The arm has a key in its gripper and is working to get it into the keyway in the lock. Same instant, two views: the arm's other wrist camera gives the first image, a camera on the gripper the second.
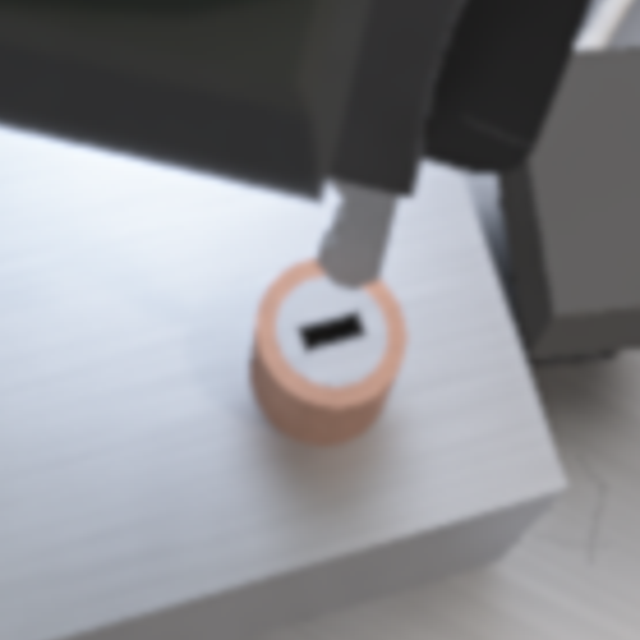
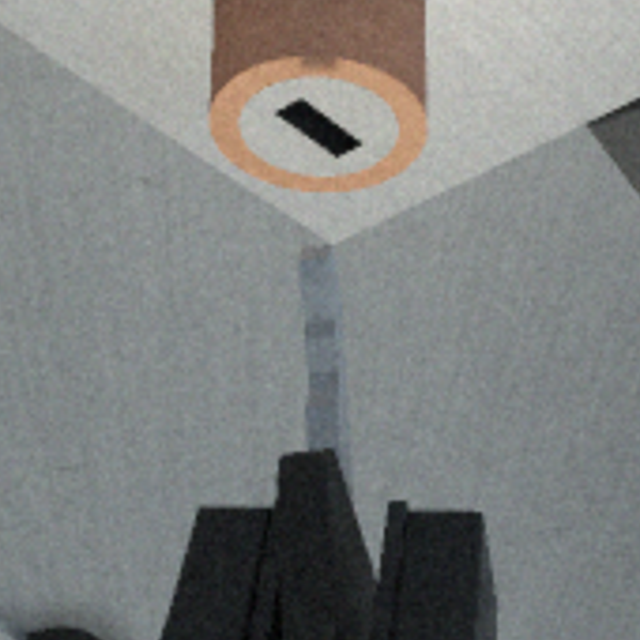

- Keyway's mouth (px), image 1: [332, 331]
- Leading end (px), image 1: [346, 278]
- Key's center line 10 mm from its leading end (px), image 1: [357, 221]
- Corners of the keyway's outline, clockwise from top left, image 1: [296, 327], [358, 311], [366, 336], [305, 352]
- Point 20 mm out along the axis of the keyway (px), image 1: [356, 240]
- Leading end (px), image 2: [319, 254]
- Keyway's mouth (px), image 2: [319, 128]
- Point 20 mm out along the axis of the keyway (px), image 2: [317, 337]
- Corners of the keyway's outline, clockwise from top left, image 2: [273, 112], [301, 97], [364, 143], [336, 157]
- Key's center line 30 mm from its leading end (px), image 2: [337, 595]
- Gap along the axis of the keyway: 0.012 m
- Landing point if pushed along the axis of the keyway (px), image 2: [320, 127]
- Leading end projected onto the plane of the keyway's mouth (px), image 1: [331, 331]
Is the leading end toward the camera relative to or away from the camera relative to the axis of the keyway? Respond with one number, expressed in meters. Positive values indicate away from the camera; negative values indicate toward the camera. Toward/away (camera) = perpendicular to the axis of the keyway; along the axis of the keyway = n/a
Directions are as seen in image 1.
0.000
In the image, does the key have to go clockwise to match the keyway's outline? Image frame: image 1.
No.
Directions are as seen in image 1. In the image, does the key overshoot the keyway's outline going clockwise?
Yes.
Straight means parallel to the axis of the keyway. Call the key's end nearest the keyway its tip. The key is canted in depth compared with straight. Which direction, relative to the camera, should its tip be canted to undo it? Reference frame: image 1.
Away from the camera
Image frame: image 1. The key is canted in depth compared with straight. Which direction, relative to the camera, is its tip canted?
Toward the camera
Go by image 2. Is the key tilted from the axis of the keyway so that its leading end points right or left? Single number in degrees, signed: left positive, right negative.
+3
